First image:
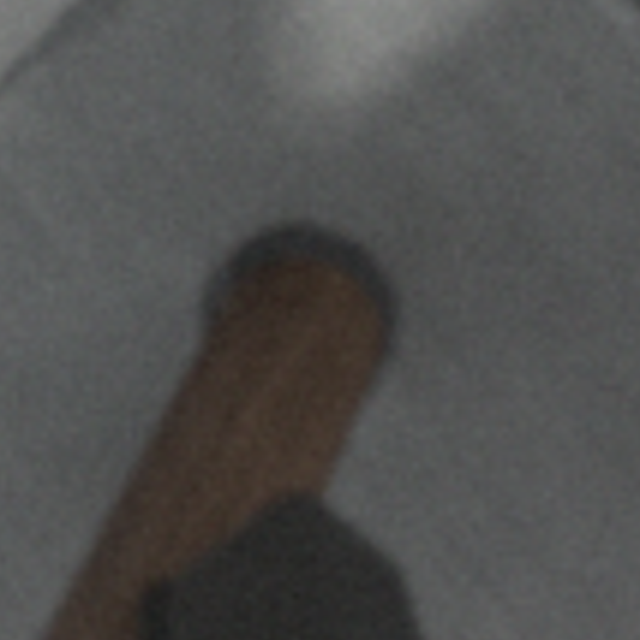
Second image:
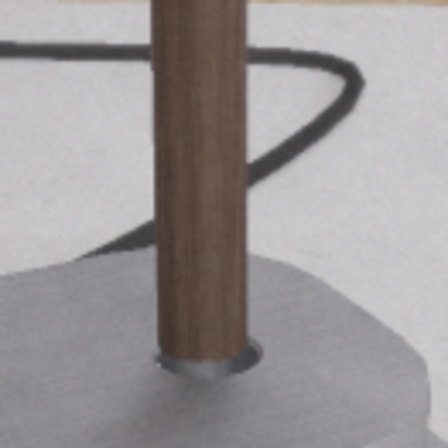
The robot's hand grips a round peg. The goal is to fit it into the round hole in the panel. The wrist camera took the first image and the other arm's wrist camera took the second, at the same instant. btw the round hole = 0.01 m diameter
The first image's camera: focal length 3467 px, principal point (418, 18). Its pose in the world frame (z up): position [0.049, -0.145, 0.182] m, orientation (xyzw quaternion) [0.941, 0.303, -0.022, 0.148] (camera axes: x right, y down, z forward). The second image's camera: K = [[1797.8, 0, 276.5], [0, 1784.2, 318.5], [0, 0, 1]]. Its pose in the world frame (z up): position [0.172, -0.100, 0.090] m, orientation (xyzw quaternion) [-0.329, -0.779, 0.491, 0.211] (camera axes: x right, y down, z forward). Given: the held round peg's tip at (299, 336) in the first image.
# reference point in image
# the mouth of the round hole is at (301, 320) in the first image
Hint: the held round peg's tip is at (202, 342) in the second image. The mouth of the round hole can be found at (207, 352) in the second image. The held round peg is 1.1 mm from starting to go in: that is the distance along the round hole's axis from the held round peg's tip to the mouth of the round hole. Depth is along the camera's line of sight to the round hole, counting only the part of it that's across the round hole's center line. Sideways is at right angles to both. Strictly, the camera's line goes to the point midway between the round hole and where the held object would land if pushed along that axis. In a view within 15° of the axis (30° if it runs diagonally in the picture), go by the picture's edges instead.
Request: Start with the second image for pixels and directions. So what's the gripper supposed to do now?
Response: It's lined up and straight, so slide it straight in.
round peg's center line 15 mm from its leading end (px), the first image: (249, 443)
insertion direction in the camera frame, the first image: [0.13, -0.27, 0.96]
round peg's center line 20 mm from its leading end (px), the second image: (200, 151)
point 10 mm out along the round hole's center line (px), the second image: (206, 260)
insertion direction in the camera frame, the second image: [-0.01, 0.90, 0.43]
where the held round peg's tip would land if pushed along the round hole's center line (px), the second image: (202, 352)
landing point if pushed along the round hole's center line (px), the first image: (303, 328)
